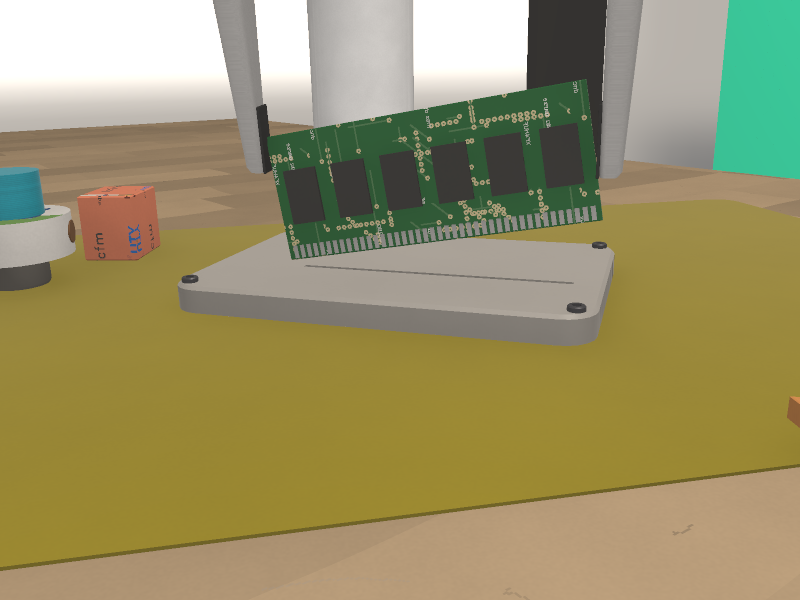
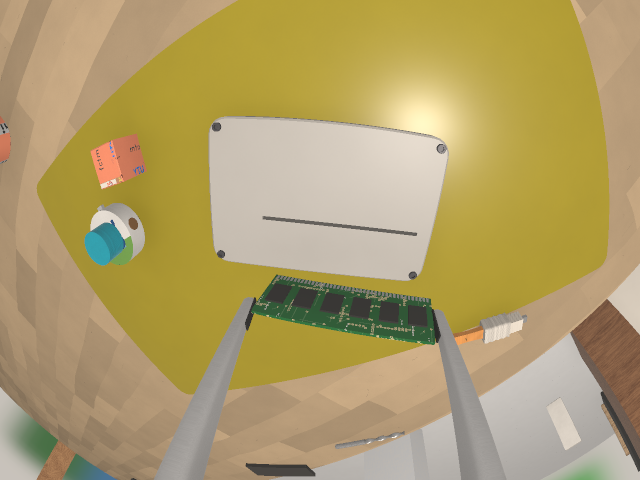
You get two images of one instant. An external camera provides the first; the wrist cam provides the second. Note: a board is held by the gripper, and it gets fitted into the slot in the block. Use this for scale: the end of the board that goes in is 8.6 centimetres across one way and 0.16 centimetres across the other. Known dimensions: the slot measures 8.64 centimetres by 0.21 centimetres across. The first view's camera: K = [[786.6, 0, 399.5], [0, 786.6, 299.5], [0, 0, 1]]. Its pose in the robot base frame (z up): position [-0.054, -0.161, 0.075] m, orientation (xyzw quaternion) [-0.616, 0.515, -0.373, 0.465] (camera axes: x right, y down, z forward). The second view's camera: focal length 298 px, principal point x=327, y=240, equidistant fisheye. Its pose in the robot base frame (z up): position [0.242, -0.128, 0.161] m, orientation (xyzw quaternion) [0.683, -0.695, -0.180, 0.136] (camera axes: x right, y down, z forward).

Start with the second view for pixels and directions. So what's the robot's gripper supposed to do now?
Swing the board's back end 9 degrees right, pivoting on its leading end. Turn it 3 degrees clockwise, as seen from its back end. Shift the board 6.4 mm left and 29.1 mm to the near side. Then slide it straight in.
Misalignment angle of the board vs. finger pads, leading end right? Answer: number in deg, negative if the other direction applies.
+9
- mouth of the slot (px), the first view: x=432, y=274
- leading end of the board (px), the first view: x=438, y=241
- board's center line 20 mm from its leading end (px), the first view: x=425, y=166
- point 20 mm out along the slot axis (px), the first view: x=431, y=210
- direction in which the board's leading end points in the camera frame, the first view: [0.17, 0.96, 0.23]
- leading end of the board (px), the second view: x=351, y=288
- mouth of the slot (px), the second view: x=340, y=225
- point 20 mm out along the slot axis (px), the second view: x=339, y=242
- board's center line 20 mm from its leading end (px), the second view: x=345, y=310
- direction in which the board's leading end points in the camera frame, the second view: [0.22, -0.40, 0.89]
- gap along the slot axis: 17.1 mm
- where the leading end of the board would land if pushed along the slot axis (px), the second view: x=351, y=271
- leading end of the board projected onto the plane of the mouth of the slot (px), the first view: x=438, y=302
